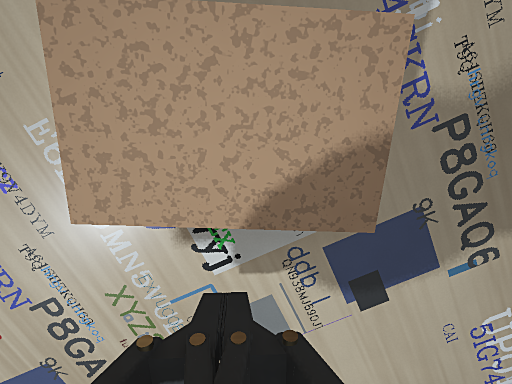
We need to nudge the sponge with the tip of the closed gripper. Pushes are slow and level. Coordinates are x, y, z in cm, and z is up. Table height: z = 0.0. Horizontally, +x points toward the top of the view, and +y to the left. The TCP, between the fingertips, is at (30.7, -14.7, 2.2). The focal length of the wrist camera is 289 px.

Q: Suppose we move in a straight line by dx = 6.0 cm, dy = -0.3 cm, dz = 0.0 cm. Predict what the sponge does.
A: It slides along with almost no turn.

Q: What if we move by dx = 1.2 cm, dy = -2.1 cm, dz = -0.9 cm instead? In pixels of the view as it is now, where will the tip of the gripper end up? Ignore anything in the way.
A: (277, 263)
